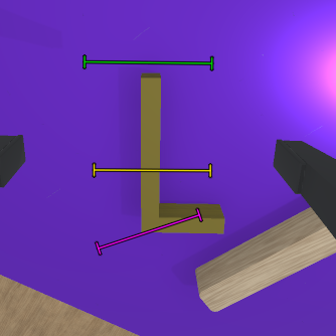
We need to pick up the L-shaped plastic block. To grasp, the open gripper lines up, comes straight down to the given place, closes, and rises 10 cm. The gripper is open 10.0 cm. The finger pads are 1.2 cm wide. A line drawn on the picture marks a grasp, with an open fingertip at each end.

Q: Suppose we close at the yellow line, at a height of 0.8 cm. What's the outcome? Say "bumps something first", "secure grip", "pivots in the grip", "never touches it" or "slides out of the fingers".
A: secure grip
